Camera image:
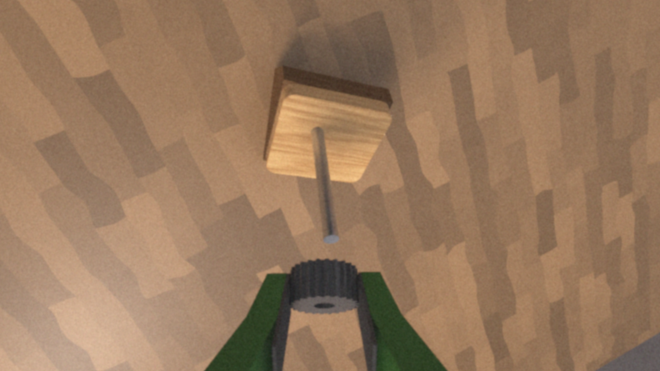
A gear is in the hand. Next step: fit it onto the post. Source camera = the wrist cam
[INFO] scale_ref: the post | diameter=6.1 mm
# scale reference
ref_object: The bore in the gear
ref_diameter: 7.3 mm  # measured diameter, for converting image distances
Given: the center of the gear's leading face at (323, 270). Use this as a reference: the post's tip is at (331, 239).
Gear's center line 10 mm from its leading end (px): (324, 298)
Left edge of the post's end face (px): (323, 240)
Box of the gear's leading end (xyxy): [294, 259, 353, 280]
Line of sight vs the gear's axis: 70 degrees
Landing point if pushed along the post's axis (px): (320, 240)
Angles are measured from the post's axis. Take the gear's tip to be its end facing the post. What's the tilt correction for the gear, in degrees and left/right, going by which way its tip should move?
6° left
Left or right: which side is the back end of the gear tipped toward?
Left
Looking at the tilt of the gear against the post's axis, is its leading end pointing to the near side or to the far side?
Near side
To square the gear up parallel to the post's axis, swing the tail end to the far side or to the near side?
Near side
